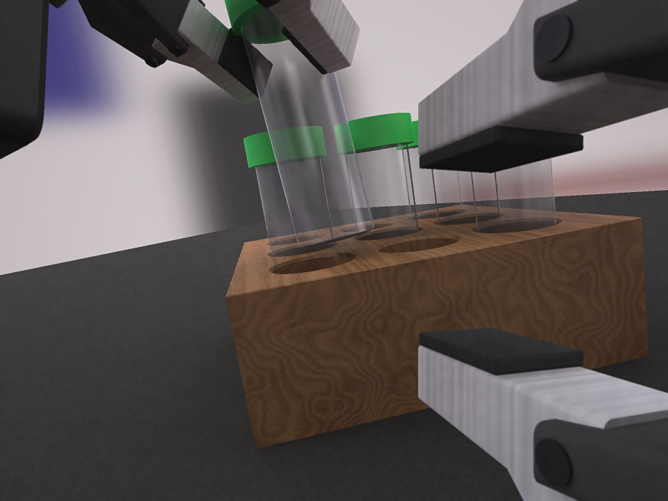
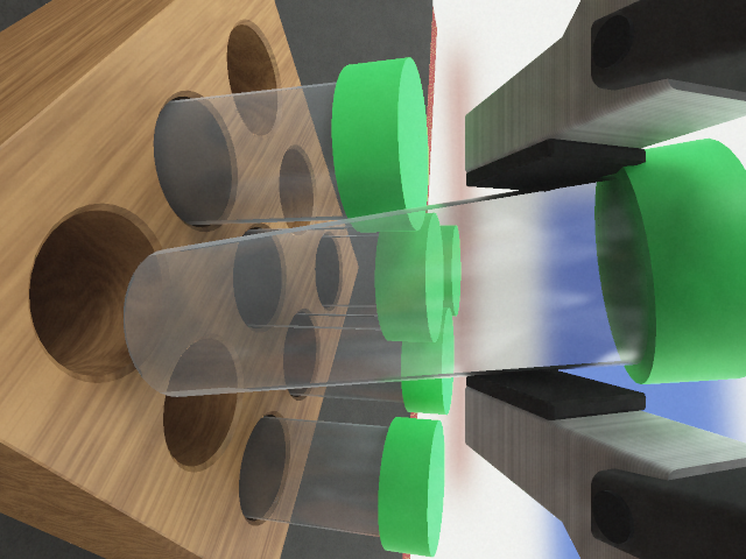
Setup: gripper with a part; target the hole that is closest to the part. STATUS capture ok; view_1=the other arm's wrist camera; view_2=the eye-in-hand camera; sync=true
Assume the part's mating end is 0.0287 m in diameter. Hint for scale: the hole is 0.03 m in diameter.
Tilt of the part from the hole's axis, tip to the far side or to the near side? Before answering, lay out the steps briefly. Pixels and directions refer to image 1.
Tip at [337, 239]
50 mm back along its center line: [302, 104]
If it were straight, that would be at [315, 99]
The difference has a component of 2.0 px to the far side
At about 0.5 px/mm, that's 2.0 / 0.5 = 4.0 mm
Its tail end leans asin(4.0 / 50) = 5° that way, so its tip points to the near side
=> Near side

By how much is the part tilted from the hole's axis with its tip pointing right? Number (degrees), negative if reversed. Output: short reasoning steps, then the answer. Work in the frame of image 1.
Tip at [337, 239]
50 mm back along its center line: [302, 104]
If it were straight, that would be at [315, 99]
The difference has a component of 13.3 px left
At about 2.81 px/mm, that's 13.3 / 2.81 = 4.7 mm
Its tail end leans asin(4.7 / 50) = 5° that way, so its tip points right
=> 5

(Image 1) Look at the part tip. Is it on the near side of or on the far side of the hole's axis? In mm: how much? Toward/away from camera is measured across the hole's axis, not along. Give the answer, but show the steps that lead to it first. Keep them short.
Image 1: tip at [337, 239], hole at [312, 262]
Image 2: tip at [175, 322], hole at [111, 292]
Let g be the gap along the axis, d the offset away from image 1's camera, and s the offset to the right in image 1
s ≈ 10.3 mm
In image 1 it looks 7.0 mm out along the axis: 0.98 g + 0.17 d - 0.01 s = 7.0
In image 2 it looks 5.6 mm across the axis (down is positive): -0.69 d + 0.73 s = 5.6
Solving: g = 6.8 mm, d = 2.8 mm
=> 2.8 mm to the far side

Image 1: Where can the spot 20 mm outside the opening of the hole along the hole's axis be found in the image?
[303, 208]

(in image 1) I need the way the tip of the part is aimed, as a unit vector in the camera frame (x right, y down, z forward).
[0.25, 0.96, 0.08]

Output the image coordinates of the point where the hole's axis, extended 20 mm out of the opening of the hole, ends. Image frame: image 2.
[207, 293]

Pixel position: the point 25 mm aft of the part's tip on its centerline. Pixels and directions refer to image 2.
[291, 308]

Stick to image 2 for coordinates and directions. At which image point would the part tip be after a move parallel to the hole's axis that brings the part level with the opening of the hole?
[146, 321]

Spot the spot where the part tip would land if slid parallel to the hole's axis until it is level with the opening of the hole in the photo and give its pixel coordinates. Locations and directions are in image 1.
[340, 256]

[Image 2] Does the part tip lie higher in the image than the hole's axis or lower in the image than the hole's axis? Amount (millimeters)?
5.3 mm lower

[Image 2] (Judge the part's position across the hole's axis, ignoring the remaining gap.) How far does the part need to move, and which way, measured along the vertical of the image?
5.3 mm toward the top
